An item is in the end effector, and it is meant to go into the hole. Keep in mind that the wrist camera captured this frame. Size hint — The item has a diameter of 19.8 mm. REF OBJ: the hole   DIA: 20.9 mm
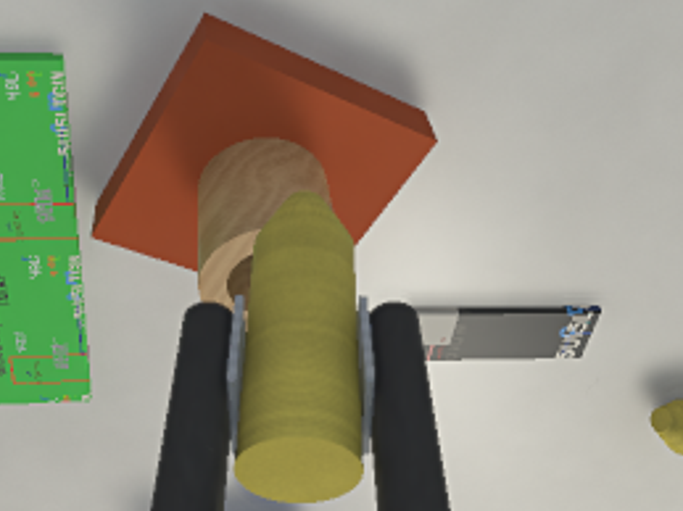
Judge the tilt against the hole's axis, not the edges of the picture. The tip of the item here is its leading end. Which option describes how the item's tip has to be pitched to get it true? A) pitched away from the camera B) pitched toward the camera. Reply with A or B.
A
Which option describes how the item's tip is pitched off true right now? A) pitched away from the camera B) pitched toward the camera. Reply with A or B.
B
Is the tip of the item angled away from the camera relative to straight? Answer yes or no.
no
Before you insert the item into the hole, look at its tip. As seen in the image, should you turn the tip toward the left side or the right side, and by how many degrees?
The left side, 8 degrees
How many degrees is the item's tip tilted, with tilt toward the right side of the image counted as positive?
8°
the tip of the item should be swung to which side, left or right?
left
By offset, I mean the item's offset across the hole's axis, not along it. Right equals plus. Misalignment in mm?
9.2 mm
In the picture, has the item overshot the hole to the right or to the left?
It has overshot to the right.
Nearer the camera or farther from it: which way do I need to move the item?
Farther from it.
